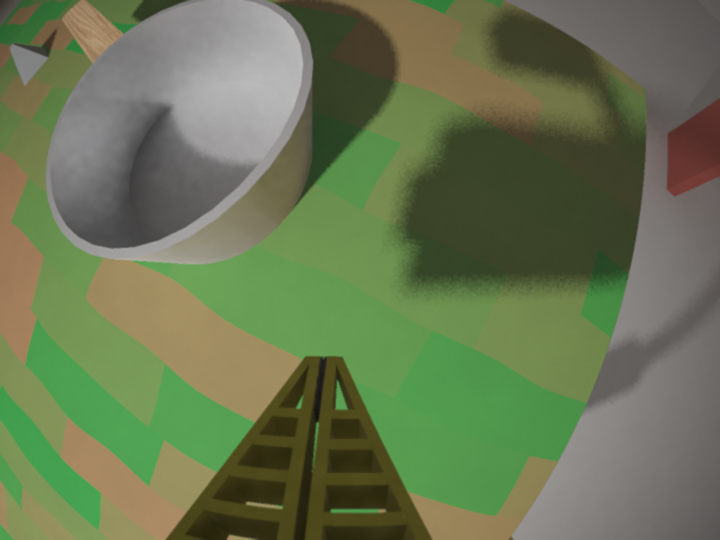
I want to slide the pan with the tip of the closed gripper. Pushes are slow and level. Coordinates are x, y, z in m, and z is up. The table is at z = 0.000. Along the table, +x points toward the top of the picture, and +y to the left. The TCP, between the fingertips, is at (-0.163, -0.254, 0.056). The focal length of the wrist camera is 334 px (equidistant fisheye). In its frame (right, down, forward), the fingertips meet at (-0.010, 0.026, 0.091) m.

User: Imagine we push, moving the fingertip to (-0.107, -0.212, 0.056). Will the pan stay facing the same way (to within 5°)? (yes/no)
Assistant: yes

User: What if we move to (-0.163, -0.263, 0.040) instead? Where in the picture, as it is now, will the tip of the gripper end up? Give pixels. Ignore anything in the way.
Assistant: (357, 356)

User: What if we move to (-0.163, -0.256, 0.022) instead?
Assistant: (338, 350)
